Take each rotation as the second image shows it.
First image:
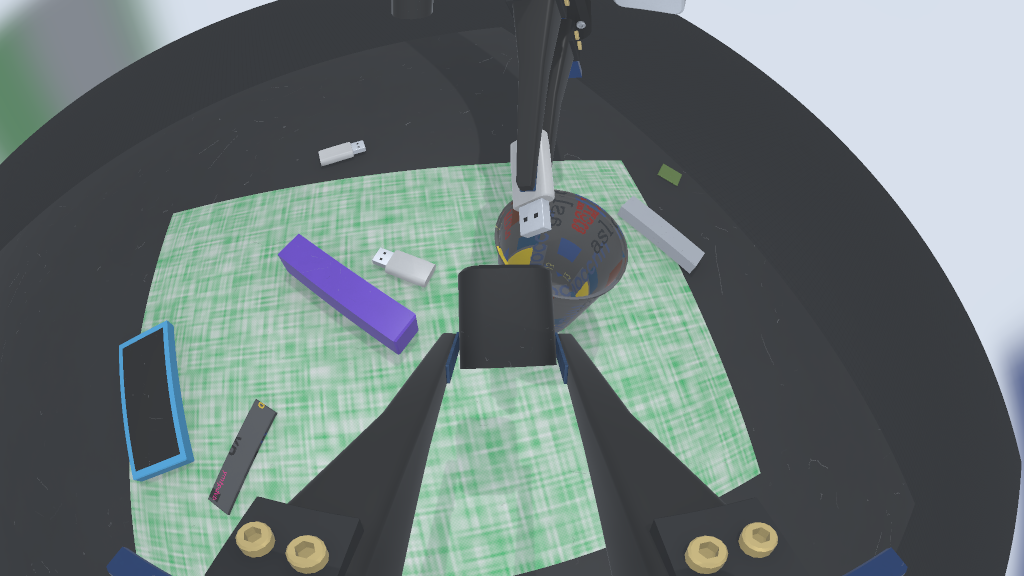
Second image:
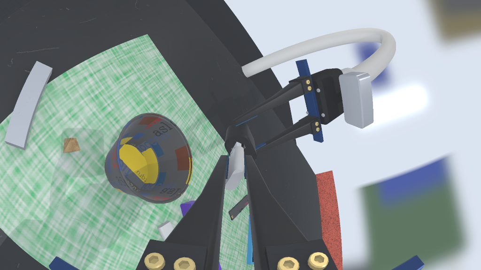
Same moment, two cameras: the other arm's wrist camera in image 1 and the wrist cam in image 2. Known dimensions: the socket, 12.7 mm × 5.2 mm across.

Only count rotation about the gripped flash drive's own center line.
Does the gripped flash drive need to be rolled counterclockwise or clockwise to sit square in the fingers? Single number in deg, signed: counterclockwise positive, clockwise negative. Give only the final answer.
26
